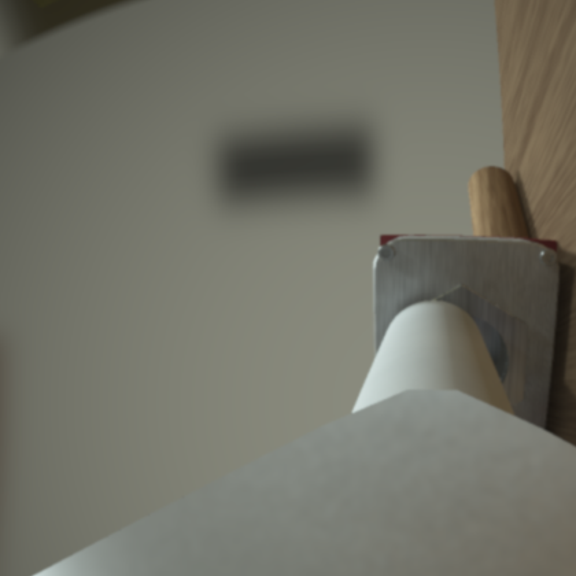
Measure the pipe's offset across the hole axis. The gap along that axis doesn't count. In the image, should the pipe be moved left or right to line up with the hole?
Right
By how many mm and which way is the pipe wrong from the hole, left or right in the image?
10 mm left
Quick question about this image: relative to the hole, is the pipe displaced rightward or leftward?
It's displaced leftward.
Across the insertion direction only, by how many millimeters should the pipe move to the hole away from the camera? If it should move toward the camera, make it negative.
+8 mm
